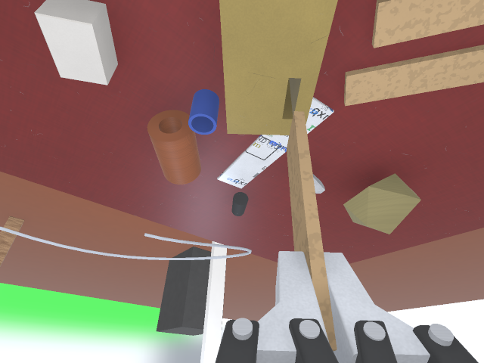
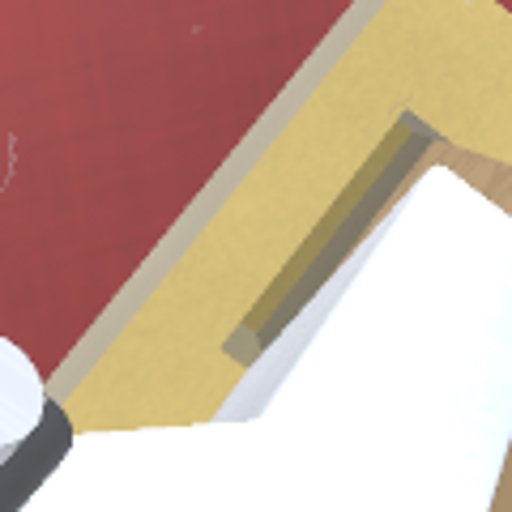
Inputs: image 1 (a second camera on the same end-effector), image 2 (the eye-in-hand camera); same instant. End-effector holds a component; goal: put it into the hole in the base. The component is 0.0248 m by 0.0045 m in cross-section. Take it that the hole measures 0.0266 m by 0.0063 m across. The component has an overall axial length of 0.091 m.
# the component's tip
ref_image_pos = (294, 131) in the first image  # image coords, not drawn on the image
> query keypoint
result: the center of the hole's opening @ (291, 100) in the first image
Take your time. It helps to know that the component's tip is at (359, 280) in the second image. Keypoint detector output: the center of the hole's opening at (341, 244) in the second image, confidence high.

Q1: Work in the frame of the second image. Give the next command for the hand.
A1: It's lined up and straight, so push it straight in.
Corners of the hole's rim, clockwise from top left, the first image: (288, 77), (301, 78), (293, 119), (282, 118)
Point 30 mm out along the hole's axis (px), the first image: (295, 141)
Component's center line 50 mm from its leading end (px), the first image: (304, 226)
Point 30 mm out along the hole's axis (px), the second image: (373, 280)
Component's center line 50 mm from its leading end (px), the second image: (439, 375)
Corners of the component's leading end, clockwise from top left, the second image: (434, 138), (475, 170), (281, 429), (236, 397)
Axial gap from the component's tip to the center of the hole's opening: 24 mm
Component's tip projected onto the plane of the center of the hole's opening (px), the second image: (336, 251)
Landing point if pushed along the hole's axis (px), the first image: (291, 98)
